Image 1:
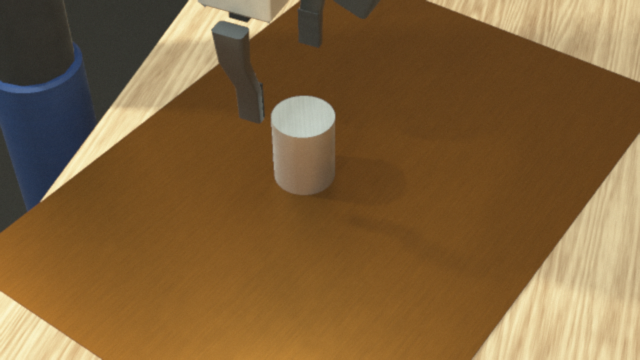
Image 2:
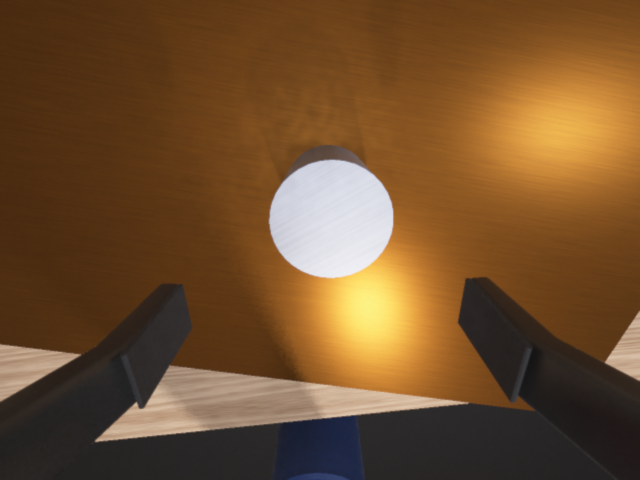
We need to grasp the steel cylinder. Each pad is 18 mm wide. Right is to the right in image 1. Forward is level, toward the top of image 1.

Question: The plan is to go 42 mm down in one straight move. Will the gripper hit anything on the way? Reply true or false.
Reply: false
